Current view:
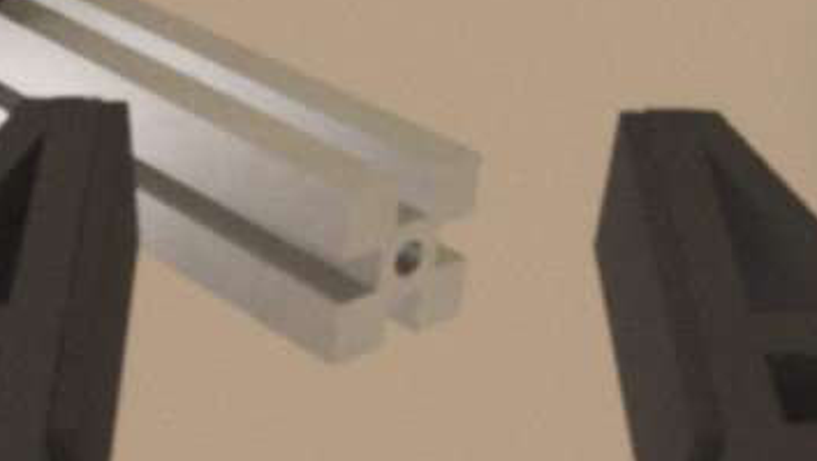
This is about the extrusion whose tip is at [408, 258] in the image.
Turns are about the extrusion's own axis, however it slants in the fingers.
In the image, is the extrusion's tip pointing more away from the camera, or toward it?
Toward
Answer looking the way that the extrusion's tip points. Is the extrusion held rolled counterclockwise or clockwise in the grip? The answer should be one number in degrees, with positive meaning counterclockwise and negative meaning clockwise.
30
